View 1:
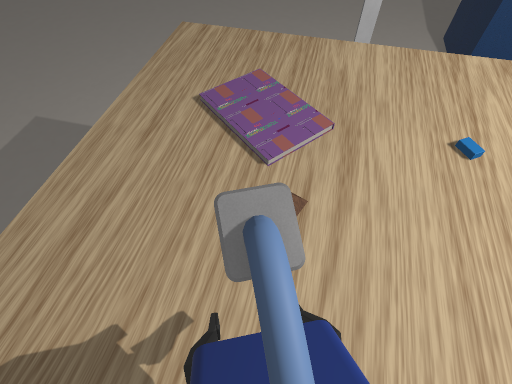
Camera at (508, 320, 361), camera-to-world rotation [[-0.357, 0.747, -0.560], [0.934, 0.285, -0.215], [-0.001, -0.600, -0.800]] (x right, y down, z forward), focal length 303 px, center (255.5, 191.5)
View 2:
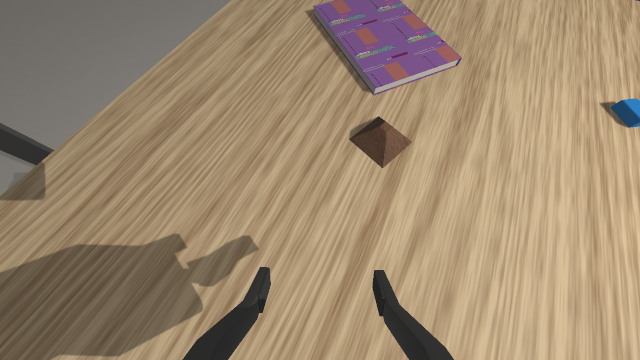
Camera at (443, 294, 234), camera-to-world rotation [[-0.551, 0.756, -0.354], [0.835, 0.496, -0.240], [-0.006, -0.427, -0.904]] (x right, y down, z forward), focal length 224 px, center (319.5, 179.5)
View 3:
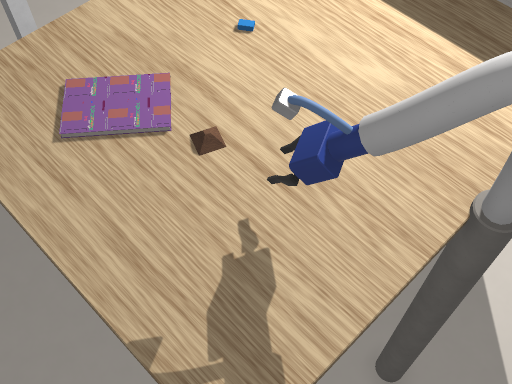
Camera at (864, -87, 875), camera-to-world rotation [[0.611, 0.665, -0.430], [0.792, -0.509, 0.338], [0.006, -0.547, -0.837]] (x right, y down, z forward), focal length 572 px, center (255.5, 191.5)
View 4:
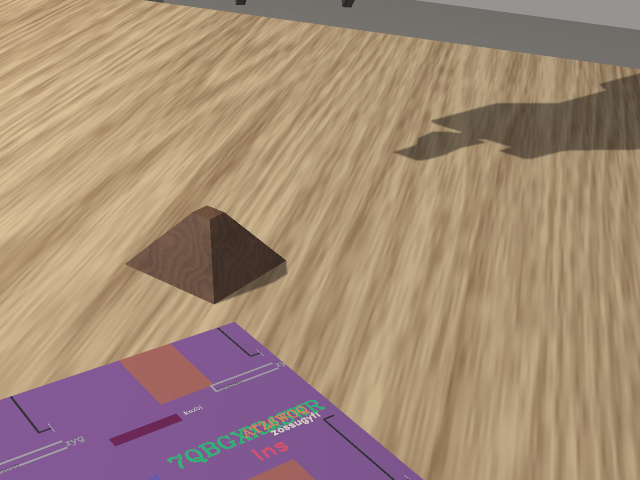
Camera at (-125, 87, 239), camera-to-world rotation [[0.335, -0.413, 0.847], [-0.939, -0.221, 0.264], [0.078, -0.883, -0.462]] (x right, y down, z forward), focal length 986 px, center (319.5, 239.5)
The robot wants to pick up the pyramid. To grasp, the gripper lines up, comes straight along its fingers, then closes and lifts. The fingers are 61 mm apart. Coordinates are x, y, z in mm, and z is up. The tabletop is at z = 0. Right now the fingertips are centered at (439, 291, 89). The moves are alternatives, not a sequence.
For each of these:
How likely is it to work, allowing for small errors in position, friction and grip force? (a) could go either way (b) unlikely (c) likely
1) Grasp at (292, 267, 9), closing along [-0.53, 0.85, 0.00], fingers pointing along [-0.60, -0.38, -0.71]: b
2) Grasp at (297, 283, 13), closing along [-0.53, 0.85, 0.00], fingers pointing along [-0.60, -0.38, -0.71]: b
